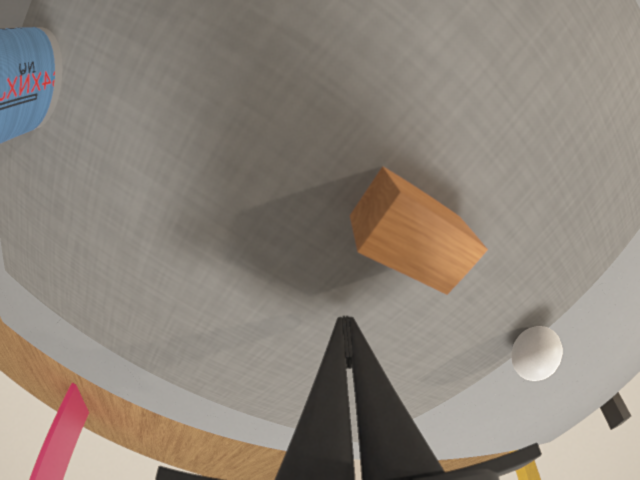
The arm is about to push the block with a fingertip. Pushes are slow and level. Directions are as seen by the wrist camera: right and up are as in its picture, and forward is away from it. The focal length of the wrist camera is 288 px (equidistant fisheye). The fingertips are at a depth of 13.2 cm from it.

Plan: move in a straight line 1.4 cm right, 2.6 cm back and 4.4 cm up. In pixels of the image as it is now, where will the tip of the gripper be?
(389, 226)

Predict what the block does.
It slides, and turns clockwise by about 30° (seen from above).
